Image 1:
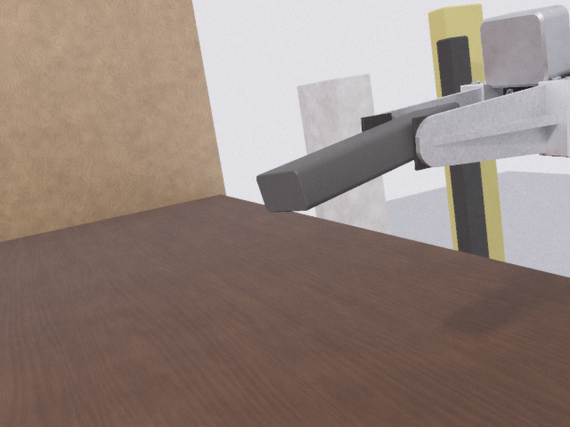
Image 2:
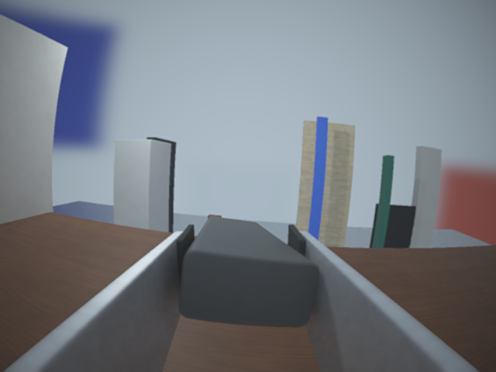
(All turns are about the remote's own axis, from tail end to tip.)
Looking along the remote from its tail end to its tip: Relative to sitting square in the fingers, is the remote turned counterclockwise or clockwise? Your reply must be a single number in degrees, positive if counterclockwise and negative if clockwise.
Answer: -8
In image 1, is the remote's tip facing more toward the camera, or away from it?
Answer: Toward
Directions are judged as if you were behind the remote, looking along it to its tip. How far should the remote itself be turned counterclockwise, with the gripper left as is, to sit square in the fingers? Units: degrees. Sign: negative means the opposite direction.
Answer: 8
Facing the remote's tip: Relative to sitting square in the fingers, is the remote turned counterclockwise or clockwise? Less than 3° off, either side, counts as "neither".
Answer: Counterclockwise
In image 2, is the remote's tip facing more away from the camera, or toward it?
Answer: Away
